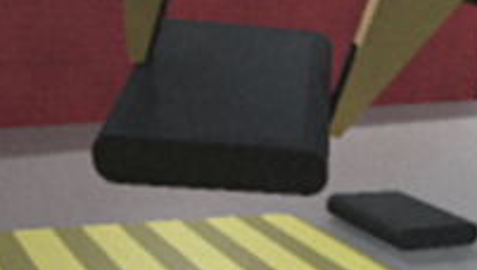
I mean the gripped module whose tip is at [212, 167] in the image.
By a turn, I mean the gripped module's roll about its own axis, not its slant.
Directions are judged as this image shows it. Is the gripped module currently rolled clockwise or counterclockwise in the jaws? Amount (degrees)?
Counterclockwise, 18 degrees

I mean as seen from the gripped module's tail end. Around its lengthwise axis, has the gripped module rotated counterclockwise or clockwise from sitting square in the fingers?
Clockwise
